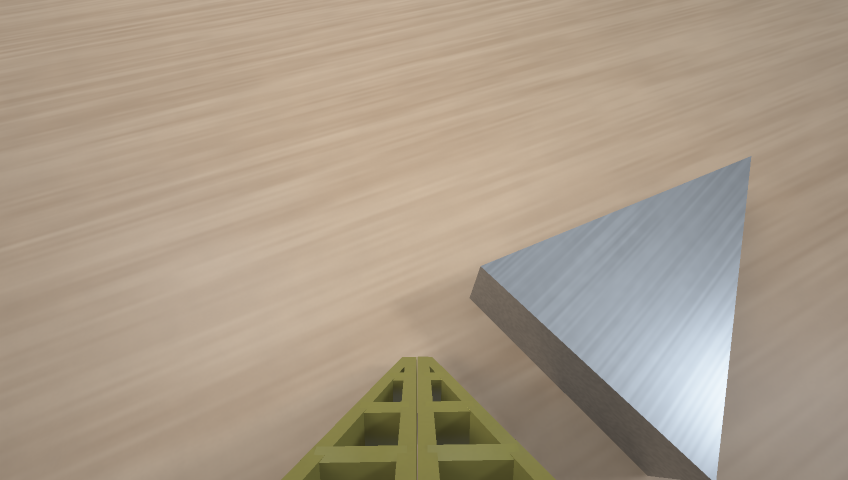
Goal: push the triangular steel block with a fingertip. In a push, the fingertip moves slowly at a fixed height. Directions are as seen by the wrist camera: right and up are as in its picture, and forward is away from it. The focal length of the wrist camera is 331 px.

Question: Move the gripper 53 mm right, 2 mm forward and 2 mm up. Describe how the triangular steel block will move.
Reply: It slides, and turns counterclockwise by about 15° (seen from above).
